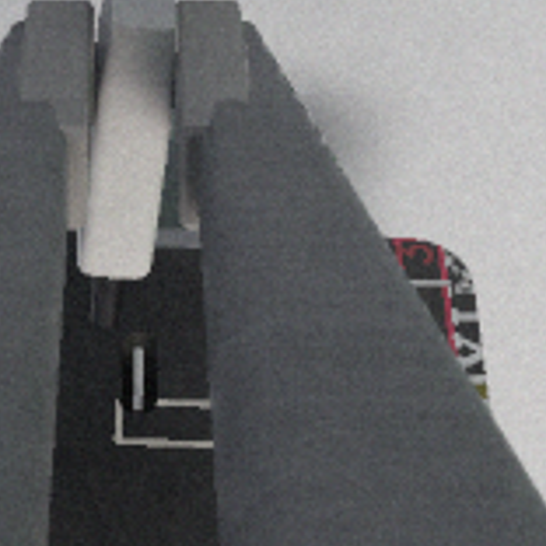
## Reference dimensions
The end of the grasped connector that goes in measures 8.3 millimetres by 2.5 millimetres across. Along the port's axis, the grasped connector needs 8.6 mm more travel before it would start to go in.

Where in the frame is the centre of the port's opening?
[139, 372]
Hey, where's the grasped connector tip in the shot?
[104, 295]
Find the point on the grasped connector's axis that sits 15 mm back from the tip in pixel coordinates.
[123, 154]
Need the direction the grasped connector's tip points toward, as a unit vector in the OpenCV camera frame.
[-0.10, 0.86, 0.49]
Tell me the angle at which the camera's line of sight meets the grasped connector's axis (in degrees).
48.7°
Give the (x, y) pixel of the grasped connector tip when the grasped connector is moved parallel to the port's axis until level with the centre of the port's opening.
[103, 364]
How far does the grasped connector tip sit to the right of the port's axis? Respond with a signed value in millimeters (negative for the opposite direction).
-3.1
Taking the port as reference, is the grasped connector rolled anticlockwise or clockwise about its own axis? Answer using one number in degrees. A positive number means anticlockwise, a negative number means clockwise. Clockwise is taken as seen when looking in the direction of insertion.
1.7
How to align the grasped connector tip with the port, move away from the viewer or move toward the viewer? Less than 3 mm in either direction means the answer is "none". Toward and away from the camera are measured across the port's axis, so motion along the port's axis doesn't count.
none
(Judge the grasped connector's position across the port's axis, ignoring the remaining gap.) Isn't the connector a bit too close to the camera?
No
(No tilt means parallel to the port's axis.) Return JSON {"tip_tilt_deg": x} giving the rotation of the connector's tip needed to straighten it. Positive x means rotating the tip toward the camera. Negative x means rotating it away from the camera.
{"tip_tilt_deg": -6.4}
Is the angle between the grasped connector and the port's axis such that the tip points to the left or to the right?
left
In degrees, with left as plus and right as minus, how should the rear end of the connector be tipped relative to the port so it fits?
+4.7°
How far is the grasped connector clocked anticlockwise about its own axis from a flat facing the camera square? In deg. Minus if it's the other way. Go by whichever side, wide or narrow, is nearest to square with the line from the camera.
4.7
